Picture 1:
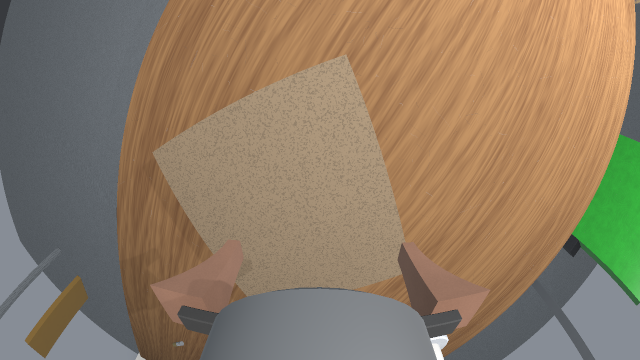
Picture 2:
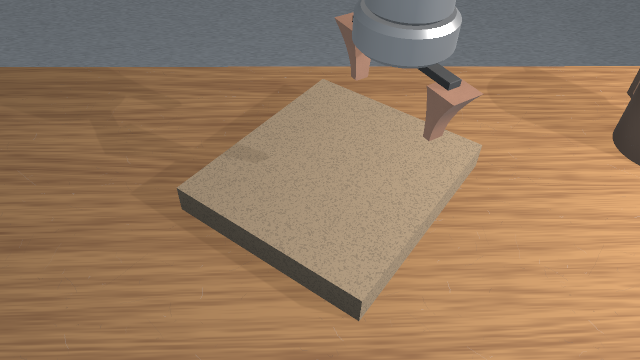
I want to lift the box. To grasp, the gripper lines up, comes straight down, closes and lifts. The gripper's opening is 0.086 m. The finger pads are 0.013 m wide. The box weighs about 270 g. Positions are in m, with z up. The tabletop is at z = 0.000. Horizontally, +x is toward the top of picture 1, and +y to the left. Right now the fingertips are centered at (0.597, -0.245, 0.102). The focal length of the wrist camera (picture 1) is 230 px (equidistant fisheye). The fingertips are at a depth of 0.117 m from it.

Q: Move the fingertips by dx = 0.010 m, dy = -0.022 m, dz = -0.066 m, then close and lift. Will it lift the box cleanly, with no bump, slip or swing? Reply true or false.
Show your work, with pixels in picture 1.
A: Open fingertips: (294, 184) and (404, 185)
Their height above the table: 0.036 m
Way in: clear.
Between the pads: nothing. They close 0.009 m short of it.
Answer: false

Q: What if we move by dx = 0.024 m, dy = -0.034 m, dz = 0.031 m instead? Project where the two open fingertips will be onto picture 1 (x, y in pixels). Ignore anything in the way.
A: (293, 256) and (493, 244)

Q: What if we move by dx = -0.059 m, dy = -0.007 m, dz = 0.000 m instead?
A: (268, 313) and (391, 313)

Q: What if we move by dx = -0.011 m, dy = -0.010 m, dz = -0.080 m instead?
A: (282, 200) and (382, 201)

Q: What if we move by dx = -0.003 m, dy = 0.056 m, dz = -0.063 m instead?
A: (204, 199) and (304, 202)

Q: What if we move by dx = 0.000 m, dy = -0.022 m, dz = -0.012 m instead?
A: (284, 238) and (428, 236)

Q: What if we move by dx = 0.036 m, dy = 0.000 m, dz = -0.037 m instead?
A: (251, 164) and (391, 166)

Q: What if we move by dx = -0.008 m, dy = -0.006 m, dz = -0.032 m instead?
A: (266, 229) and (393, 230)

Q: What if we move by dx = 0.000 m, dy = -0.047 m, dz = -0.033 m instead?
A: (327, 219) and (446, 217)
